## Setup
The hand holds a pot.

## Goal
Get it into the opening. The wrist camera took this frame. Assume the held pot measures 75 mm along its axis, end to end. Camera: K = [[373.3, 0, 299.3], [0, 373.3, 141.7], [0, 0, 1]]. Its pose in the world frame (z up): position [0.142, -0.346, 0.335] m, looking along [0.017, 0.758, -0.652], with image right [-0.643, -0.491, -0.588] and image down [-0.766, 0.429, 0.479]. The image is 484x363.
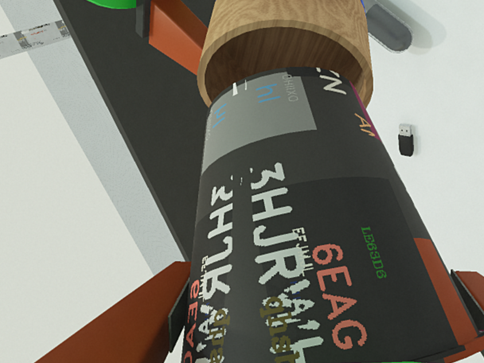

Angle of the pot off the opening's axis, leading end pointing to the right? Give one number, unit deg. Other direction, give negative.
-13

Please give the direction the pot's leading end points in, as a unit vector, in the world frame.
[0.80, 0.04, -0.60]

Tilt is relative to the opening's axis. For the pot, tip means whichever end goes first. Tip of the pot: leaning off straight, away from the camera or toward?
Toward

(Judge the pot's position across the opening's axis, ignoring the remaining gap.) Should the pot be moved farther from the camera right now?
No

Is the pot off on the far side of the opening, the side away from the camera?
Yes

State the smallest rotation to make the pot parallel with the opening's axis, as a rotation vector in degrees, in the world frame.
[1, 15, 2]

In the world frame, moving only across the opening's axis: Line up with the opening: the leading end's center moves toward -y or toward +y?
-y

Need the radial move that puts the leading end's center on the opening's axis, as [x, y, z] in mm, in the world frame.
[1.2, -3.0, 0.7]
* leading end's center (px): (283, 114)
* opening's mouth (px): (285, 92)
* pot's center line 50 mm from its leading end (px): (311, 264)
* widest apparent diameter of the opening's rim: 161 px
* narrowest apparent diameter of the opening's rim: 111 px
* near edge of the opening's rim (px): (290, 27)
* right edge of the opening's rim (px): (364, 98)
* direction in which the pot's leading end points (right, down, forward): [-0.18, -0.88, 0.43]
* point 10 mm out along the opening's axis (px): (283, 115)
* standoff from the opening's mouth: 7.0 mm
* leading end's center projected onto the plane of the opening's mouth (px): (284, 98)
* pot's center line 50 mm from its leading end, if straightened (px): (273, 261)
